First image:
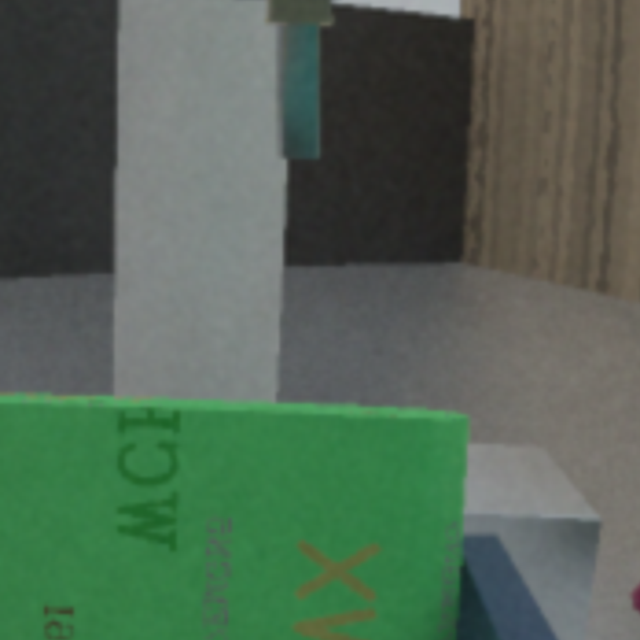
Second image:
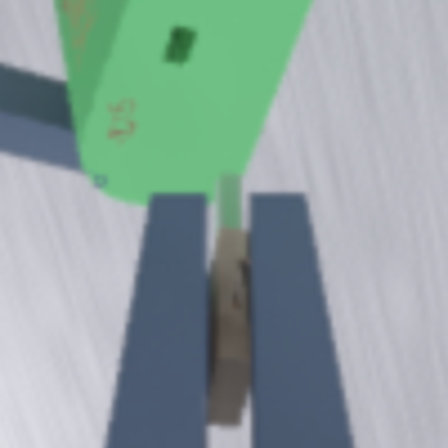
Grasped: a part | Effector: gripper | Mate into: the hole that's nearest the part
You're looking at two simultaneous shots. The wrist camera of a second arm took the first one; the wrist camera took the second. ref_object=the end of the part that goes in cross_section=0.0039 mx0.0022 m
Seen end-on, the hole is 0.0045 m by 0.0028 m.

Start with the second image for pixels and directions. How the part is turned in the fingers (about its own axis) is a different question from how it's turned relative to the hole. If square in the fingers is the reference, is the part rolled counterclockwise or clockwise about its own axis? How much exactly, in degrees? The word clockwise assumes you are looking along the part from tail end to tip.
Unclear from this view: somewhere between 19.0° clockwise and 11.0° counterclockwise. A closer look or another angle would help.

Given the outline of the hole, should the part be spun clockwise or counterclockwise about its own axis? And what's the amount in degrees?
Can't tell exactly from this view: somewhere between 14.0° clockwise and 15.0° counterclockwise. A closer look or another angle would help.

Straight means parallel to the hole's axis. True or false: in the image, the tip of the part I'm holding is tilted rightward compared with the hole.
True

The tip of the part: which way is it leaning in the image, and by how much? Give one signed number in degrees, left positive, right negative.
-7.8°

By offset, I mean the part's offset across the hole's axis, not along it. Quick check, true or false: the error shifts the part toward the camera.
False

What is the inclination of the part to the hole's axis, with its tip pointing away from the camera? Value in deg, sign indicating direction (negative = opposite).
7.0

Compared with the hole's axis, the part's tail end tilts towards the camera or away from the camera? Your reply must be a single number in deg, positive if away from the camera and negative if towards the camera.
-7.0
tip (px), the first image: x=298, y=158
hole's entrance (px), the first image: x=266, y=407
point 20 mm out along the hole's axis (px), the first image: x=272, y=206
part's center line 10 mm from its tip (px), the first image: x=298, y=59
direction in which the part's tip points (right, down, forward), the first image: [0.01, 0.95, 0.32]
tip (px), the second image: x=228, y=190
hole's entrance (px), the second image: x=180, y=45
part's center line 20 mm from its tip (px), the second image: x=228, y=296
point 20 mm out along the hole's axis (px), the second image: x=209, y=136
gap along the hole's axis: 25.2 mm
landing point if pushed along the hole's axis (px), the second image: x=189, y=69
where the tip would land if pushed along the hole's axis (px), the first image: x=290, y=407
